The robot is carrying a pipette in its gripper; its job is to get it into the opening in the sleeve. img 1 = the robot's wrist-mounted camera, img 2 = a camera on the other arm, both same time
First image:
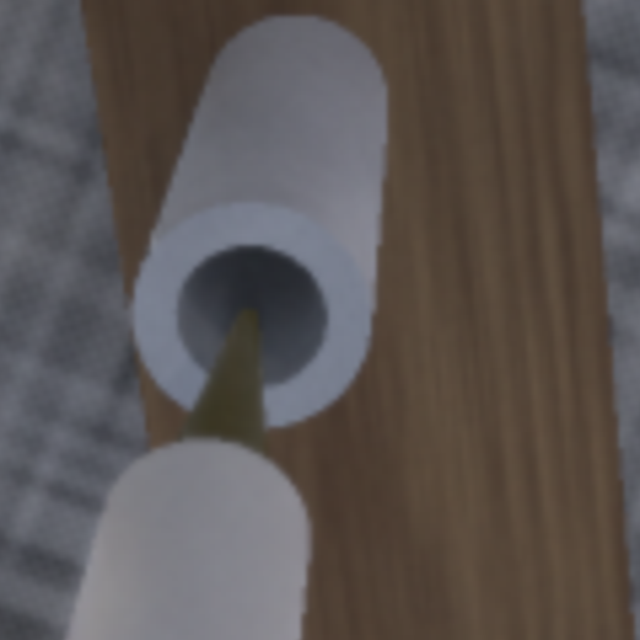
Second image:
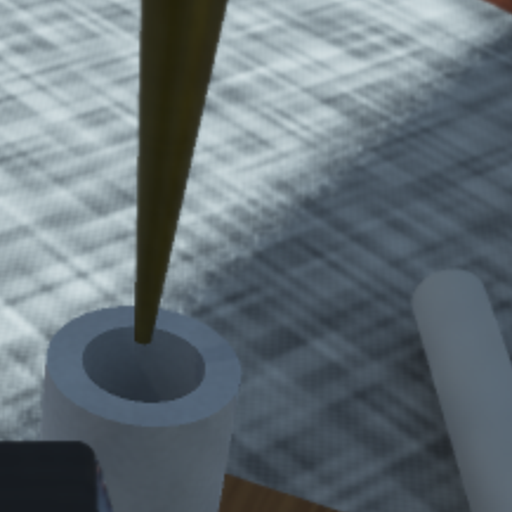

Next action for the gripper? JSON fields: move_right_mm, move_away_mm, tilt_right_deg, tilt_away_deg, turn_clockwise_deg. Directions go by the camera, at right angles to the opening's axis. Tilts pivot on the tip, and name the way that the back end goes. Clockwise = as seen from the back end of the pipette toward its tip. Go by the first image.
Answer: {"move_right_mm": 0.2, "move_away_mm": 0.9, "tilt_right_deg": 0, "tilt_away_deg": 0, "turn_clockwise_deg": 0}
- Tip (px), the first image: [247, 318]
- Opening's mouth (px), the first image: [251, 317]
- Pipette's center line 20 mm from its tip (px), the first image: [227, 422]
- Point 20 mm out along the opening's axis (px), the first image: [230, 418]
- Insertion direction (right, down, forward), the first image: [0.01, -0.39, 0.92]
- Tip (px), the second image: [142, 339]
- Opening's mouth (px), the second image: [143, 363]
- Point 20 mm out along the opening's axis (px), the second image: [170, 153]
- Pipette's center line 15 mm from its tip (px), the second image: [162, 179]
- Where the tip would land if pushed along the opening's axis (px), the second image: [139, 369]
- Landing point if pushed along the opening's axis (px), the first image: [250, 304]
